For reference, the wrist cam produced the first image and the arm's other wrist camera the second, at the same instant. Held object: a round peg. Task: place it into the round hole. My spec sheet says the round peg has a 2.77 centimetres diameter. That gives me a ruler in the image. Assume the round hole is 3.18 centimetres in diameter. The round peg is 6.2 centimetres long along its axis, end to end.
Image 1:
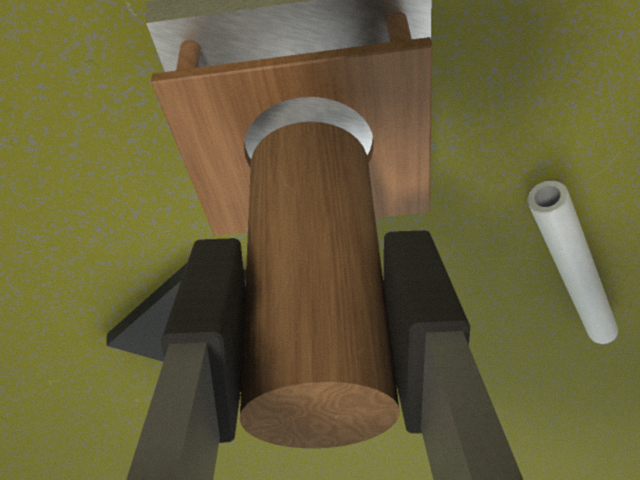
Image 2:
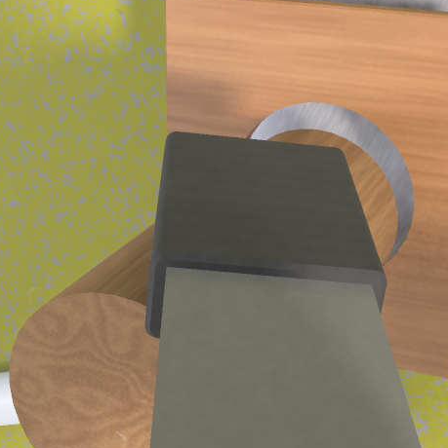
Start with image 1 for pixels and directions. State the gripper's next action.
It's lined up and straight, so guide it straight in.
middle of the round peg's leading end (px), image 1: [309, 167]
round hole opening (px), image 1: [309, 149]
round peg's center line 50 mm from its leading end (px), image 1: [317, 355]
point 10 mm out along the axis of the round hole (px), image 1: [310, 178]
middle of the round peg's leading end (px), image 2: [313, 212]
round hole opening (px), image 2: [320, 195]
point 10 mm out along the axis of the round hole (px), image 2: [300, 215]
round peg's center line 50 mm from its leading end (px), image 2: [172, 358]
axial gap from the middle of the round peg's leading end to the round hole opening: 7.6 mm
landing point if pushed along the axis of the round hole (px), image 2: [328, 197]
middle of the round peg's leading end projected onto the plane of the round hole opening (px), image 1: [308, 145]
